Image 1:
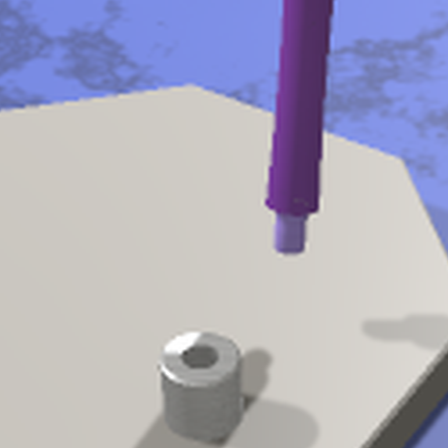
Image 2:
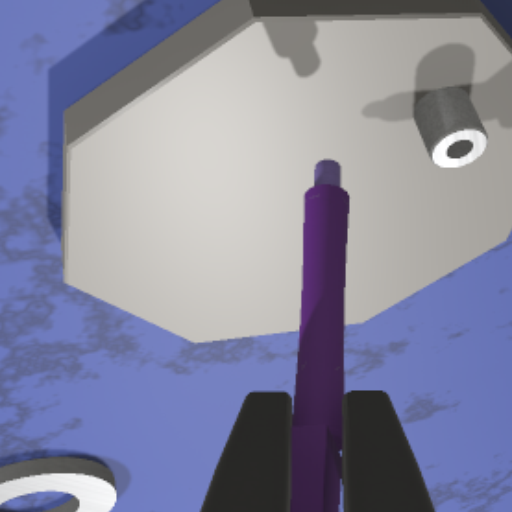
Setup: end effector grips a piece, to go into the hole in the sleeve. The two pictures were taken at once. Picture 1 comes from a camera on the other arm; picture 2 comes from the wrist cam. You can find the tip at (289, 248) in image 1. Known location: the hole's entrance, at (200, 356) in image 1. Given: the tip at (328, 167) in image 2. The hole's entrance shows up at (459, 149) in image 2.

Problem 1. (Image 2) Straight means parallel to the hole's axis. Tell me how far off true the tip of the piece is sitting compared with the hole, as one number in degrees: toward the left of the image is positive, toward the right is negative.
-15°
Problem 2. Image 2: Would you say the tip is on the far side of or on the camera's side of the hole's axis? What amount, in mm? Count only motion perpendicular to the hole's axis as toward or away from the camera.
10 mm to the camera's side
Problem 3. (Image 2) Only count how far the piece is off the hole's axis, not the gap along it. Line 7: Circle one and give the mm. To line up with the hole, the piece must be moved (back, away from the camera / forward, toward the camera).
Back, away from the camera, 10 mm
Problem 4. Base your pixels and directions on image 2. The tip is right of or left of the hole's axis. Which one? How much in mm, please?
22 mm left
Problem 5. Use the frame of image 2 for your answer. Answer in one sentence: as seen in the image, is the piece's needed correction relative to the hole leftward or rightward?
Its needed correction is rightward.
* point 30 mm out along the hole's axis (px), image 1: (189, 171)
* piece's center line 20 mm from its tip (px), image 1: (299, 111)
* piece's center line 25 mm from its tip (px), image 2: (323, 297)
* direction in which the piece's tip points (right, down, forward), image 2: [0.02, -0.72, 0.70]
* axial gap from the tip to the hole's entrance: 1 mm
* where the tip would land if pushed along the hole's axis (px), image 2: (326, 161)
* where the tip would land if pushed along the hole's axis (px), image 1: (289, 256)
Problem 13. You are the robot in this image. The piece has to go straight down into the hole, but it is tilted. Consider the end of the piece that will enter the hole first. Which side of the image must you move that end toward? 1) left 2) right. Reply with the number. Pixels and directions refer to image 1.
2
